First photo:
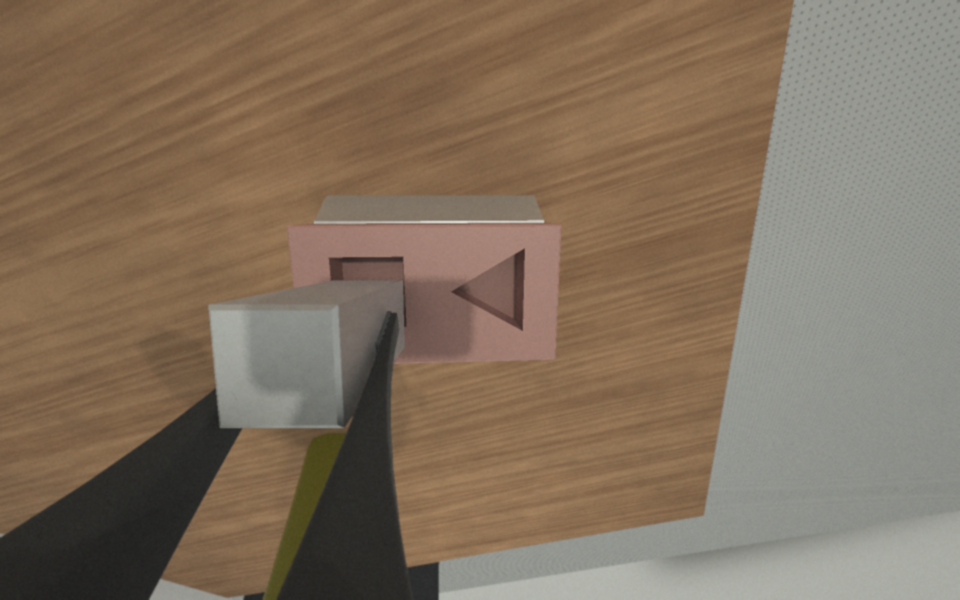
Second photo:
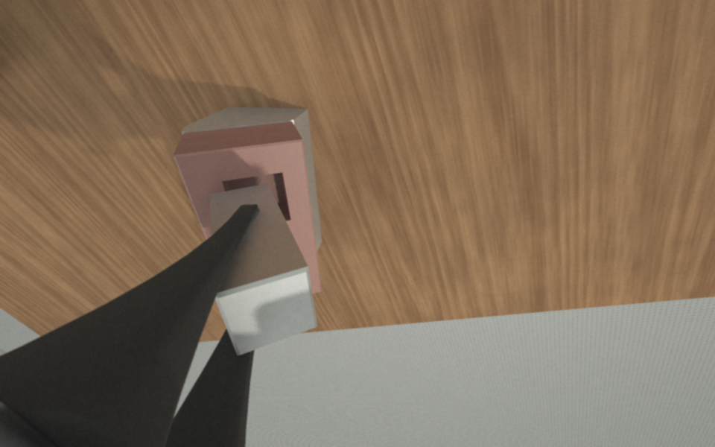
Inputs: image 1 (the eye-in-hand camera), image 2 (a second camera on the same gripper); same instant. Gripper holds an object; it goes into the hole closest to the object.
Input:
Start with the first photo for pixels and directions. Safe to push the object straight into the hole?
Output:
Not yet. Swing the object's back end 4° to the right and 6° toward the bottom of the picture, pivoting on its tip. Move the object 0.15 cm to the left and 0.83 cm toward the top of the picture. Then push it straight in.
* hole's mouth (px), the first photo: [368, 293]
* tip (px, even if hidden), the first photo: [370, 313]
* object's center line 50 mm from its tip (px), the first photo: [329, 337]
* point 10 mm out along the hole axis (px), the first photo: [364, 297]
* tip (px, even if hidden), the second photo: [245, 212]
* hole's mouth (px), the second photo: [259, 202]
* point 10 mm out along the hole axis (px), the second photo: [260, 210]
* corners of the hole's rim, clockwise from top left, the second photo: [221, 181], [282, 172], [291, 220], [237, 230]
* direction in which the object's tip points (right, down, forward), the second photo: [-0.40, -0.47, 0.79]
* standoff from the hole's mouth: 0.65 cm
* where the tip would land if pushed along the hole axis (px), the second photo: [245, 206]
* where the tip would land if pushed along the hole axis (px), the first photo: [373, 310]

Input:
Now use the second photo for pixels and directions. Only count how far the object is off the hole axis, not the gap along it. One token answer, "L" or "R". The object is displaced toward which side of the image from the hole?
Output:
L

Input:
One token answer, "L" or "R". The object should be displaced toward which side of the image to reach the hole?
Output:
R
